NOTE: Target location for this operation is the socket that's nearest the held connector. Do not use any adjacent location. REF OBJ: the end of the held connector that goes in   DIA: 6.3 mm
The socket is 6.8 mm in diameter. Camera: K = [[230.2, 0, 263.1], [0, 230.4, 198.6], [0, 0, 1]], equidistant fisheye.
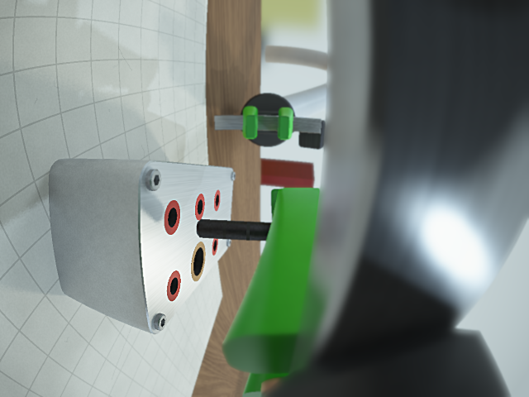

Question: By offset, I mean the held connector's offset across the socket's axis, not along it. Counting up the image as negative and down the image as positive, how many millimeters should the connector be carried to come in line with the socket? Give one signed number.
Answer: -2.3 mm
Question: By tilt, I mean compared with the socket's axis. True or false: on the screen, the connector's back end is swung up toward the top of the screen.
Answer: True
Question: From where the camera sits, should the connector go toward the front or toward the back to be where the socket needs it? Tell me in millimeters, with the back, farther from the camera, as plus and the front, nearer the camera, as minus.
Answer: -2.0 mm
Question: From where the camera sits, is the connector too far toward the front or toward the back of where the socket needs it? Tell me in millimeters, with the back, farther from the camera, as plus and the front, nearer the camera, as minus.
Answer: +2.0 mm
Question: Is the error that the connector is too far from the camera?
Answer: Yes
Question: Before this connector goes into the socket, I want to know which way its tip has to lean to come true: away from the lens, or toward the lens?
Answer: Away from the lens
